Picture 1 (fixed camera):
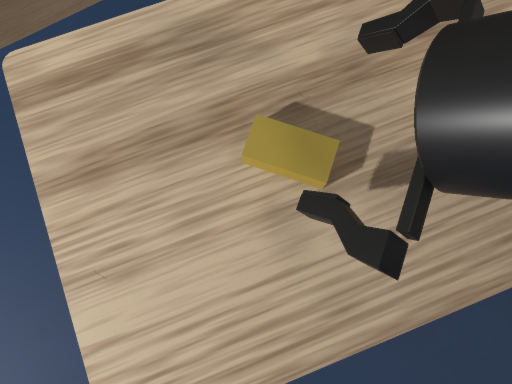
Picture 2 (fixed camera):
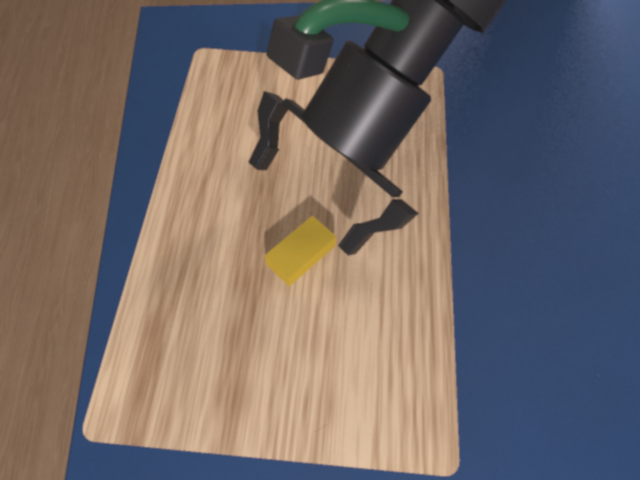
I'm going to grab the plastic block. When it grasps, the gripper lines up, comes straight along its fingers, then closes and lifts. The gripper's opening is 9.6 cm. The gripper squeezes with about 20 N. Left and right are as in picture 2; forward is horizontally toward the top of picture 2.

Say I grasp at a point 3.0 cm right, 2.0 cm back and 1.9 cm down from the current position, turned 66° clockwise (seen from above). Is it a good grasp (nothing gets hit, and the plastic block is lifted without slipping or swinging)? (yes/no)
no
